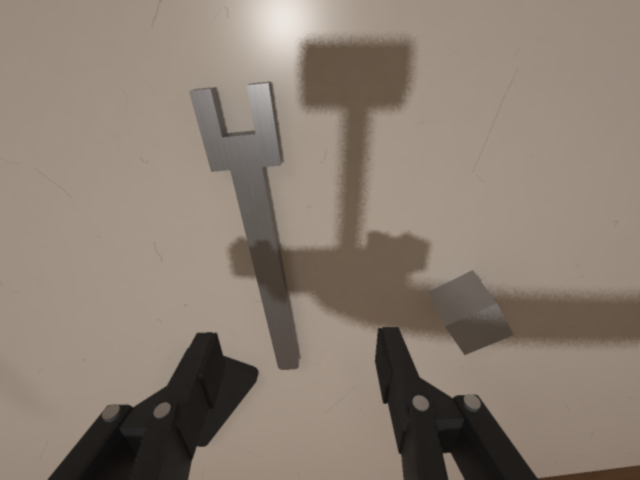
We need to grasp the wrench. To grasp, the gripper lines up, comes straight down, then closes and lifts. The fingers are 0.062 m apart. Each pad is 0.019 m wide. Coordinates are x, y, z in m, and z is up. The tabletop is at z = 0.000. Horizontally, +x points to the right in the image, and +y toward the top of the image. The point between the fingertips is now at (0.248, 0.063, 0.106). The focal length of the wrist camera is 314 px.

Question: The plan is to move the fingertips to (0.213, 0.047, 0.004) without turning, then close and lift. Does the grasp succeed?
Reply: Yes.

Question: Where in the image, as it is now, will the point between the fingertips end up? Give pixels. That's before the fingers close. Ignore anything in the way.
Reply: (257, 247)

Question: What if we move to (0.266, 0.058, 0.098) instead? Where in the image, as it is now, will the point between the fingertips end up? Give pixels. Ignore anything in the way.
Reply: (343, 340)

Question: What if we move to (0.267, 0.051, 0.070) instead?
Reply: (339, 307)
